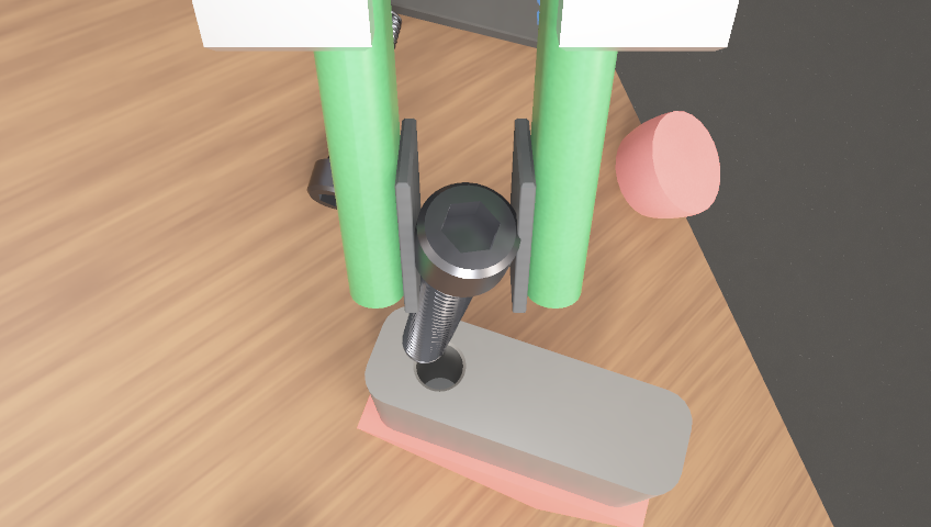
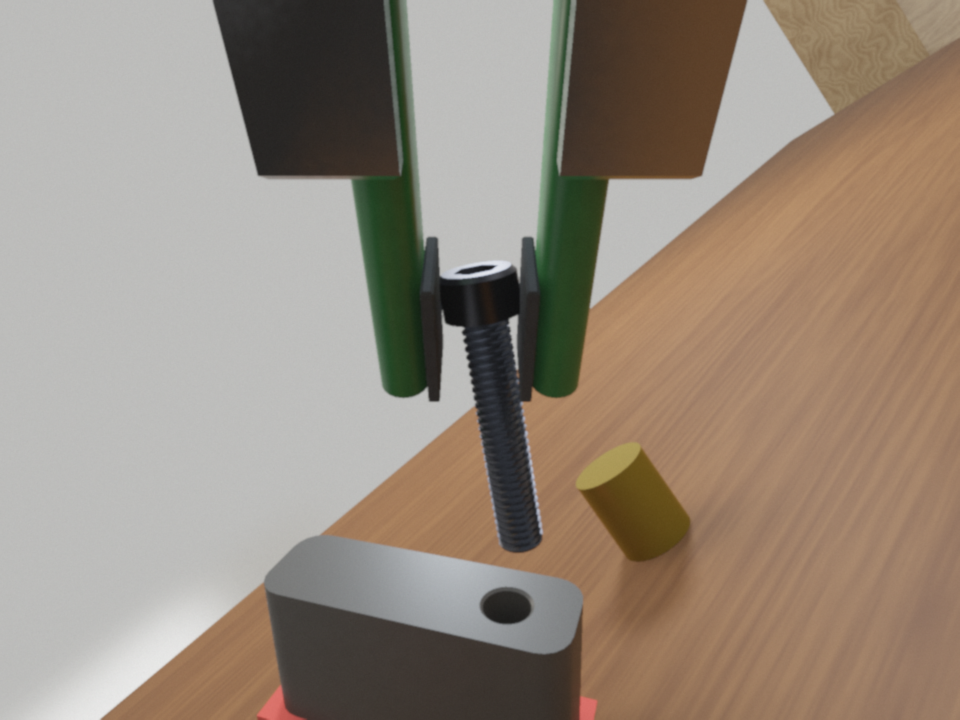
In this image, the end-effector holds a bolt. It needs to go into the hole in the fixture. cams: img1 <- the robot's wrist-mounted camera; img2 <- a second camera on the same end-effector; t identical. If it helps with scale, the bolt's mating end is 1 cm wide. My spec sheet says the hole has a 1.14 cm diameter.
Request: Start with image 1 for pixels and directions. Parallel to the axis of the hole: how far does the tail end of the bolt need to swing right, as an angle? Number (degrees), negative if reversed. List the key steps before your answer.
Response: Tip at x=424, y=342
50 mm back along its center line: x=459, y=255
If it were straight, that would be at x=417, y=254
The difference has a component of 41.8 px right
At about 6.33 px/mm, that's 41.8 / 6.33 = 6.6 mm
Its tail end leans asin(6.6 / 50) = 8° that way, so its tip points left
Answer: -8
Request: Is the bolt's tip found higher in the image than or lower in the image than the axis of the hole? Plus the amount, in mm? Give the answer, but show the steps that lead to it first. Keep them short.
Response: Tip at x=424, y=342, hole at x=439, y=365
Gap along the axis ≈ 17.8 mm
Pushed straight in, it lands at x=425, y=362
Its miss has a component of 2.7 px toward the top of the picture
Scale that way ≈ 4.05 px/mm
Offset = 2.7 / 4.05 = 0.7 mm
Answer: Higher, 0.7 mm
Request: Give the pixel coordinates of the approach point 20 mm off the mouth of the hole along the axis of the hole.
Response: x=439, y=342
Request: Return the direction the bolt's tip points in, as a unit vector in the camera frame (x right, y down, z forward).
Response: [-0.16, 0.37, 0.91]
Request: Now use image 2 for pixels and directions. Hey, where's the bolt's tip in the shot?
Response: x=521, y=540
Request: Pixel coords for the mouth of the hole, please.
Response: x=506, y=604
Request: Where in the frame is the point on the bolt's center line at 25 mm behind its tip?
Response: x=504, y=439
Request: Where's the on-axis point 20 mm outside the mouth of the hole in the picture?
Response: x=505, y=530
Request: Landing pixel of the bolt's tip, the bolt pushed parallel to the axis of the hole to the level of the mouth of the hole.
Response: x=521, y=606
